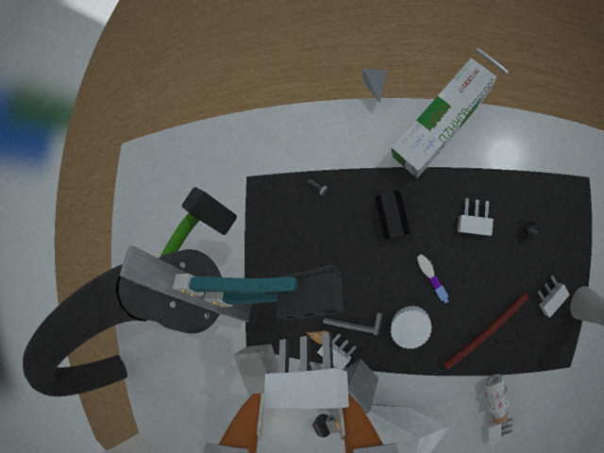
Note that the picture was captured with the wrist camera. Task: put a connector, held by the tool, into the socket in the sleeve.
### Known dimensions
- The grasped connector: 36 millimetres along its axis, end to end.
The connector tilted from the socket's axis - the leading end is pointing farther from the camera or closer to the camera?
farther
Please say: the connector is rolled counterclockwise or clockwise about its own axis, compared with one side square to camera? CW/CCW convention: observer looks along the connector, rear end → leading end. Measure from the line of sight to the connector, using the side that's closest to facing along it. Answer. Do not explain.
counterclockwise
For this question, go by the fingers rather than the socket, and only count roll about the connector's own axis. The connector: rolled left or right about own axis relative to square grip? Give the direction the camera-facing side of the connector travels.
left
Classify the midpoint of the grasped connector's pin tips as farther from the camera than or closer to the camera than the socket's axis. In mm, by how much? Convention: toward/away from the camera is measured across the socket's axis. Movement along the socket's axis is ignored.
Hard to tell from this view: somewhere between 12.0 mm closer and 2.0 mm closer. A closer look or another angle would help.
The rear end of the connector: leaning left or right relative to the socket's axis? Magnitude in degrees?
0 degrees
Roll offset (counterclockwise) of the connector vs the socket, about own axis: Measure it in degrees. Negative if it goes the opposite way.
-1
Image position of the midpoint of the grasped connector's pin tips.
[305, 337]
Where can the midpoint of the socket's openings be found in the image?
[308, 315]
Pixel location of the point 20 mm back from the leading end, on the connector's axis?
[305, 376]
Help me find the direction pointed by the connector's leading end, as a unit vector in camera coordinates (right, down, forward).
[0.00, -0.77, 0.63]
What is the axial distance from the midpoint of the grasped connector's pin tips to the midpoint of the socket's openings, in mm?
12.2
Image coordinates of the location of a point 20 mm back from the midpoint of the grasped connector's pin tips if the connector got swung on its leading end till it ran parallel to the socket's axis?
[305, 376]
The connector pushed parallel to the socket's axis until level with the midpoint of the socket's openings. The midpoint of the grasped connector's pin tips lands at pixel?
[304, 313]
